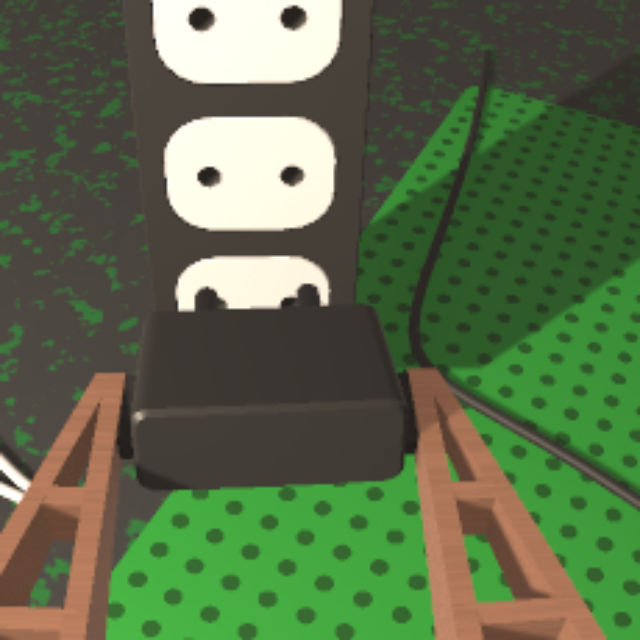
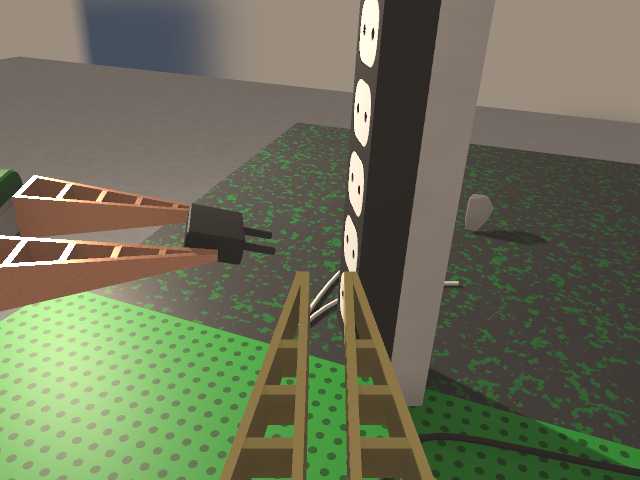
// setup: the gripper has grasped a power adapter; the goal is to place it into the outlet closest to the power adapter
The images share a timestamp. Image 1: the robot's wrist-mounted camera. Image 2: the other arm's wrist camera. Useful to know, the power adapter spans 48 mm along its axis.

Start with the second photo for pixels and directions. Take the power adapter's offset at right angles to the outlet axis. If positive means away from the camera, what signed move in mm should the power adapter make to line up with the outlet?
+3 mm
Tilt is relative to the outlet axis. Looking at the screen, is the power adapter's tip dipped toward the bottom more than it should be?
Yes
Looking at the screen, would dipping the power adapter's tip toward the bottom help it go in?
No
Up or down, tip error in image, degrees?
Down 10.7°
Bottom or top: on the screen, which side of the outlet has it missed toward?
top
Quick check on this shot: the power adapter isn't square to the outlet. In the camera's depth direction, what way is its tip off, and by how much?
Away from the camera, 8.5°
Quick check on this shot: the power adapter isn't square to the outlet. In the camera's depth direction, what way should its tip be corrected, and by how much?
Toward the camera, 8.5°
